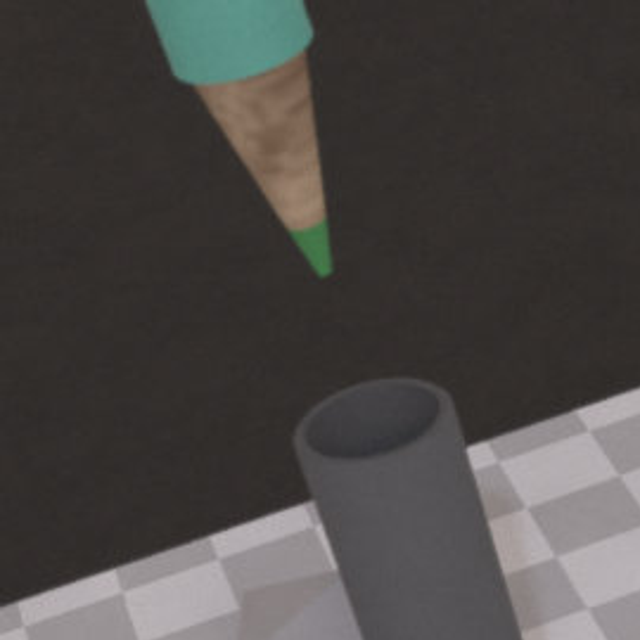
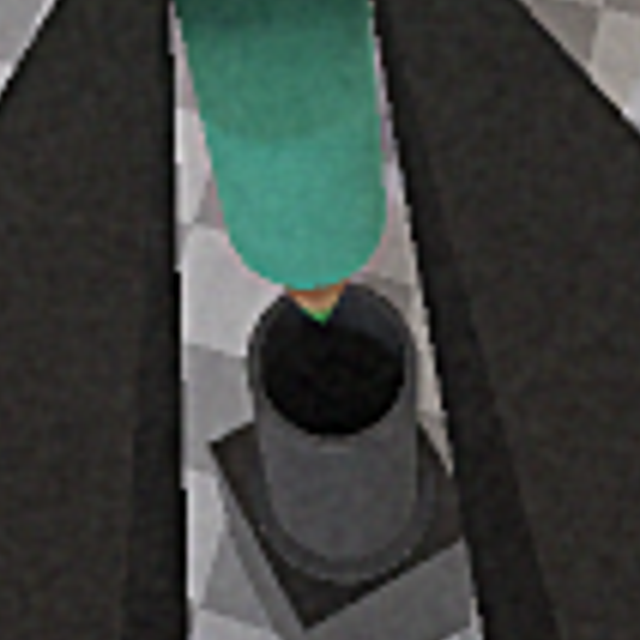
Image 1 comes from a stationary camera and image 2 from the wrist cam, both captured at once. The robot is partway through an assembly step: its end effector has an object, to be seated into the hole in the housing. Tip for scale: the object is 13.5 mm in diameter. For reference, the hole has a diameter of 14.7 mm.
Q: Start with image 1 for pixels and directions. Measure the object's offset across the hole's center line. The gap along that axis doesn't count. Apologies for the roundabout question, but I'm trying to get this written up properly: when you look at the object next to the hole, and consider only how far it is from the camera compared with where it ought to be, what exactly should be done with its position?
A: Move it farther from the camera
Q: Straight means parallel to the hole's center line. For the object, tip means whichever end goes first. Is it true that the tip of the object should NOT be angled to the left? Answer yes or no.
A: no
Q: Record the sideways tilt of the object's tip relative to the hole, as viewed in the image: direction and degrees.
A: Right, 2.2°
